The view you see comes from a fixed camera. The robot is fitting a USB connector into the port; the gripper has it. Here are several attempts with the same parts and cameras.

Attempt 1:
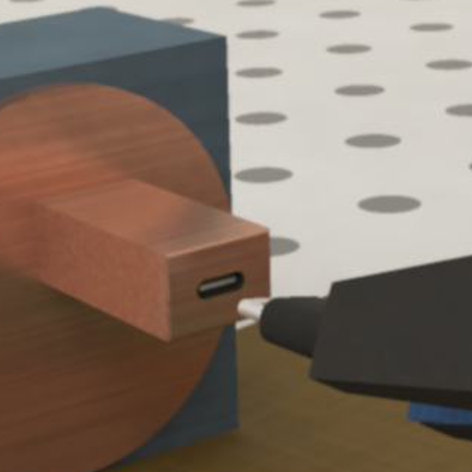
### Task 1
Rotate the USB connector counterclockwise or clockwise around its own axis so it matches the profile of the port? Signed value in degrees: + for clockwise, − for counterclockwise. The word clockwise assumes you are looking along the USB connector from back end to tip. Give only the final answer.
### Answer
-12
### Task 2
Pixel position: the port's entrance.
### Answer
[220, 285]
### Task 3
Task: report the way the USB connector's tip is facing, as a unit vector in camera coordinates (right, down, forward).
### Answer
[-0.57, -0.30, 0.76]

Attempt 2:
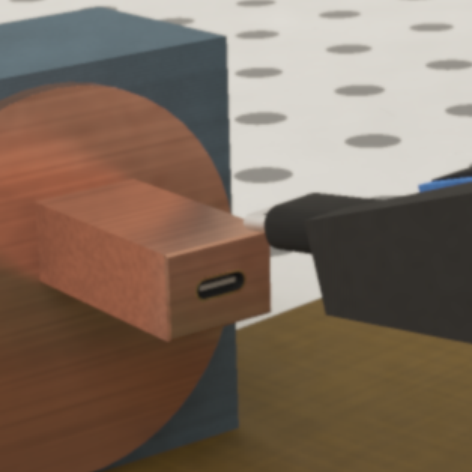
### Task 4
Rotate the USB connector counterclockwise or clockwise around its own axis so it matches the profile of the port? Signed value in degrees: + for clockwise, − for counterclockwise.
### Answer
+3
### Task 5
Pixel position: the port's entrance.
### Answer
[220, 285]
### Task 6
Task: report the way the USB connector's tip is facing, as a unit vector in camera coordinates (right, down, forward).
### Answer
[-0.56, -0.19, 0.81]
